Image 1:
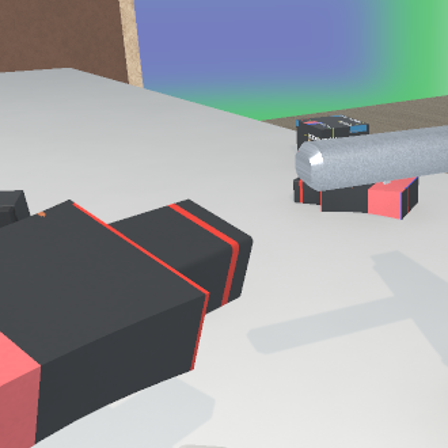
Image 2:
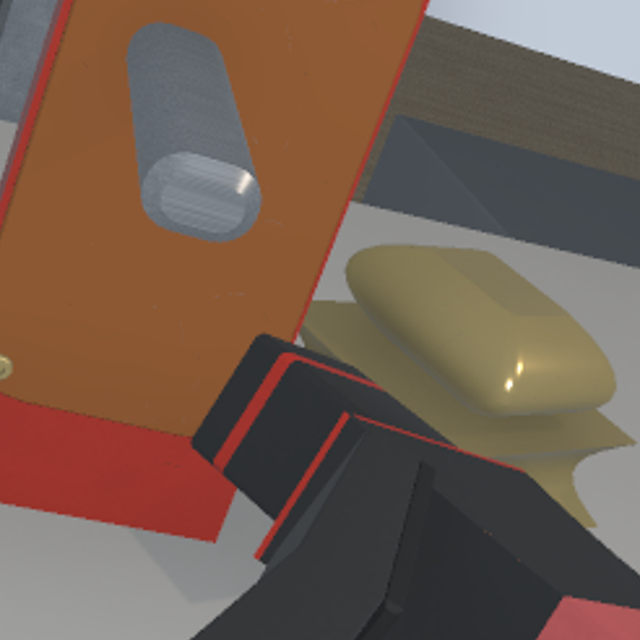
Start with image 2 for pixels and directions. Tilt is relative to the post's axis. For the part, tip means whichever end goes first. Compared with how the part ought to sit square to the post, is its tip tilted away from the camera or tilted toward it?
Toward it
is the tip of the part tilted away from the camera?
no
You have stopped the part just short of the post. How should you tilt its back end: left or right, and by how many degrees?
Left, 28.4°
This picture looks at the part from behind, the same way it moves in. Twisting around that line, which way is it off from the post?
Clockwise.
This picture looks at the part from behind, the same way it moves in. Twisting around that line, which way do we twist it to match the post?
Counterclockwise.
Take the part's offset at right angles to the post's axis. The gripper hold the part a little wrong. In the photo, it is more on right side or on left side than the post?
Right side
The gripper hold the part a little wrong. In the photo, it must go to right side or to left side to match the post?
Left side
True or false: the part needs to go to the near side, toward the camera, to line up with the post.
True
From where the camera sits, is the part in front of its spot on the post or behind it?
behind
